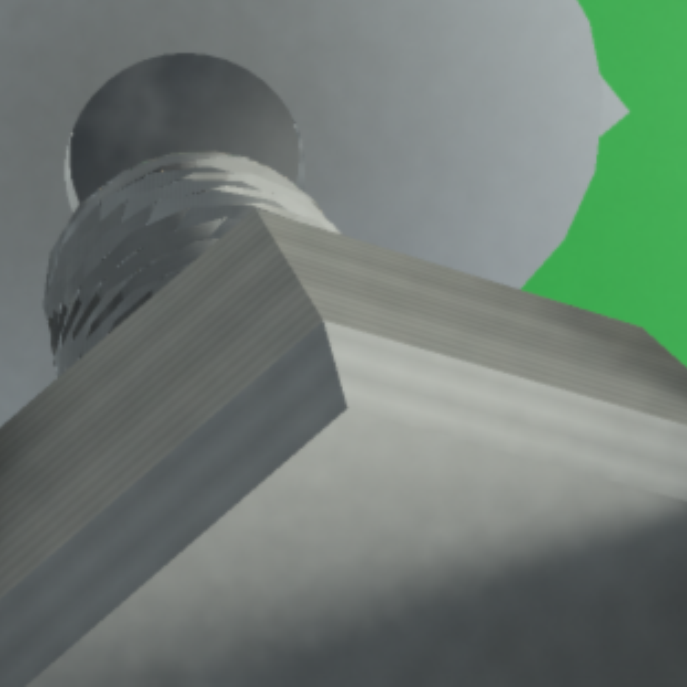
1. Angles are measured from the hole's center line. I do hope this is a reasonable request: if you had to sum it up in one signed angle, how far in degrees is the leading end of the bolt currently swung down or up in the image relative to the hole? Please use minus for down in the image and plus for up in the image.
+4°
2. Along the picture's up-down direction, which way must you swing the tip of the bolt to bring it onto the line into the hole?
Downward
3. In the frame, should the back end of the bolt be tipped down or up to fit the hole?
up
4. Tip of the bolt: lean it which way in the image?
Right
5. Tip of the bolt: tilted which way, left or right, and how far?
7° to the left
